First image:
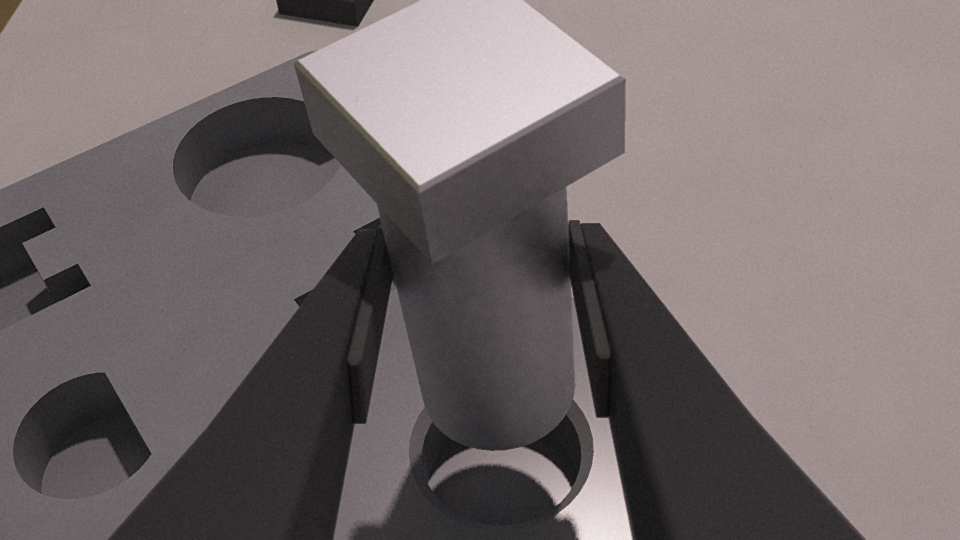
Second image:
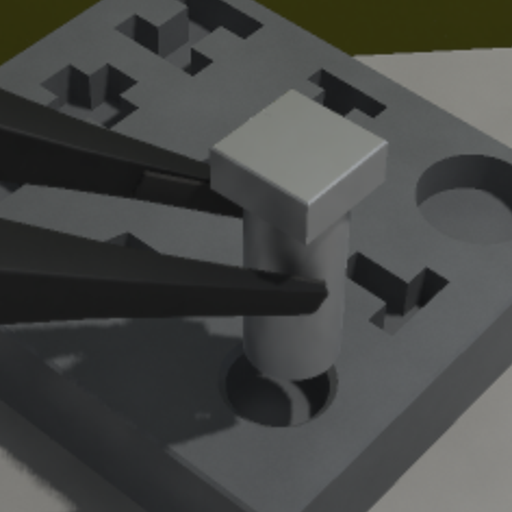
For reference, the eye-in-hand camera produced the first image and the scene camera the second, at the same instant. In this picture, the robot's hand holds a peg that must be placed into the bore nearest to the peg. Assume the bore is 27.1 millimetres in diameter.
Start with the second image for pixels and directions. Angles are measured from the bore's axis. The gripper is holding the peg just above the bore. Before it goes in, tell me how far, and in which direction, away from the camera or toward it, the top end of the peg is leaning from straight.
3 degrees, away from the camera
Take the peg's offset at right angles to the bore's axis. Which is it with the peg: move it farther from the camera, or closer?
Move it closer to the camera, 1.0 mm.
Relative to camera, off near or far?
Far
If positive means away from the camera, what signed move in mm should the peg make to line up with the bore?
-1.0 mm
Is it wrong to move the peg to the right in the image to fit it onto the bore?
Yes
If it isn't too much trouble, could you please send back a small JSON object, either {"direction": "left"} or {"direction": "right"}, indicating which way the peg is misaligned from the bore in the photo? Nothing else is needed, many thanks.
{"direction": "right"}
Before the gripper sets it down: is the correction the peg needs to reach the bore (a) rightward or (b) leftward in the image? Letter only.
b
